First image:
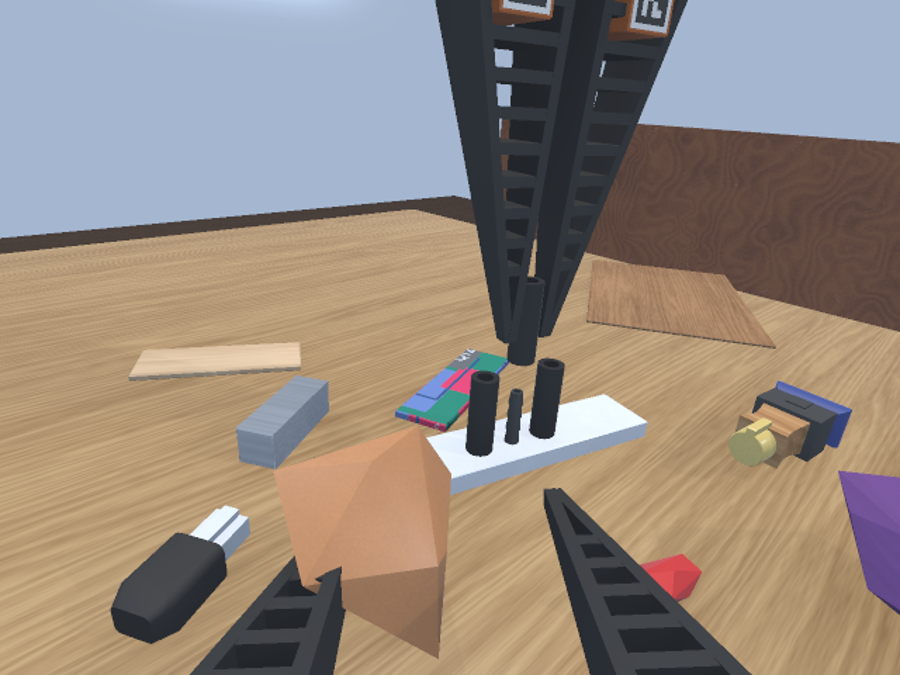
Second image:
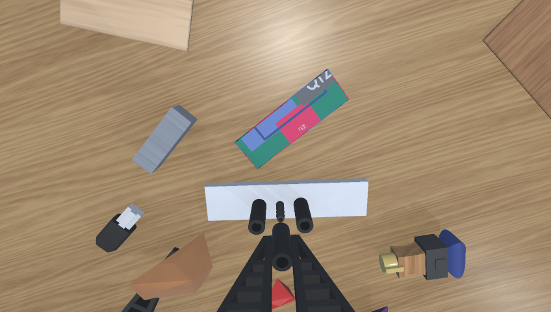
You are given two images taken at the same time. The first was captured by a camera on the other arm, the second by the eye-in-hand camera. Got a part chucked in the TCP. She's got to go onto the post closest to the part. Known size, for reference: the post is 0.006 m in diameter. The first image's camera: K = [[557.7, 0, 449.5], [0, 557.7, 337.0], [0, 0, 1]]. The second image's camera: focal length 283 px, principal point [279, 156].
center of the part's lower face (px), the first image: [520, 360]
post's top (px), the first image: [517, 391]
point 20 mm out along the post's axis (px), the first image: [522, 343]
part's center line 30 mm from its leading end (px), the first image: [529, 284]
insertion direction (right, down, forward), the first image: [-0.06, 0.92, 0.39]
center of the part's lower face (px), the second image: [280, 230]
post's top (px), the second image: [280, 219]
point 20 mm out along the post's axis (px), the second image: [281, 236]
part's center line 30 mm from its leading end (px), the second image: [282, 260]
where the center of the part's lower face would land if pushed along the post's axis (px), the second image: [280, 219]
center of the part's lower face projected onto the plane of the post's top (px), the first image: [517, 391]
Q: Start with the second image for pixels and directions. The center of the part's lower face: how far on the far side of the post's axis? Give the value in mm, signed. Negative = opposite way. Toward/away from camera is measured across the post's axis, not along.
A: 0.0
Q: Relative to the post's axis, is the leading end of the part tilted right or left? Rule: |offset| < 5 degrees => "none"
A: none
